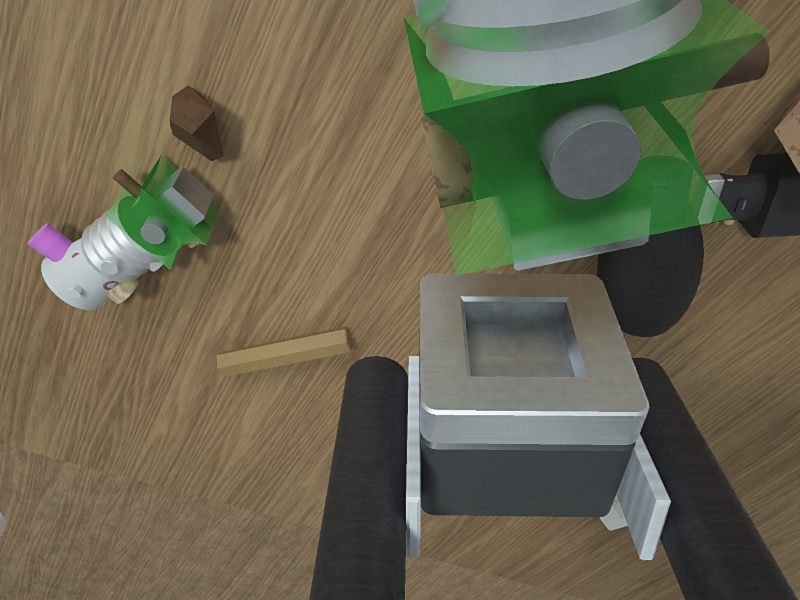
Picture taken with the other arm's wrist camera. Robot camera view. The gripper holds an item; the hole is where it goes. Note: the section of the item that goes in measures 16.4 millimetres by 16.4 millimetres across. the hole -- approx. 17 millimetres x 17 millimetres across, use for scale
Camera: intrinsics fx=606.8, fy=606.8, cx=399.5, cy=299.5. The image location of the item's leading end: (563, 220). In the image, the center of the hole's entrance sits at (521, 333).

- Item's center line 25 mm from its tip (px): (556, 33)
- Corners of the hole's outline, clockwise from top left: (464, 298), (566, 299), (588, 374), (470, 373)
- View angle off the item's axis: 52°
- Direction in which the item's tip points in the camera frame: [0.21, 0.70, 0.68]
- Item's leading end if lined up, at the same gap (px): (539, 219)
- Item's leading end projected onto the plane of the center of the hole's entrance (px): (541, 334)
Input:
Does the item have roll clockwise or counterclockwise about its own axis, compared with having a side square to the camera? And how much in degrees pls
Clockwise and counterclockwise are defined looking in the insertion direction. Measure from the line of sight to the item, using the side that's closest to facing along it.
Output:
Counterclockwise, 14°
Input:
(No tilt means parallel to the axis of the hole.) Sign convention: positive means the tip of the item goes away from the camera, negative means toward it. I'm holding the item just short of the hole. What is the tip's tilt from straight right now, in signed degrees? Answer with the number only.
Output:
7
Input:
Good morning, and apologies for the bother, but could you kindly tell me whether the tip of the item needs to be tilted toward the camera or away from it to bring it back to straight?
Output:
Toward
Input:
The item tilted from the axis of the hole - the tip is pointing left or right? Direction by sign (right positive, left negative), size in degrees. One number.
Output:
10
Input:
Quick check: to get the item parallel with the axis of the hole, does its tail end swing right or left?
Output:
Right
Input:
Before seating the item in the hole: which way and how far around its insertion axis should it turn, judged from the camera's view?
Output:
clockwise 5°
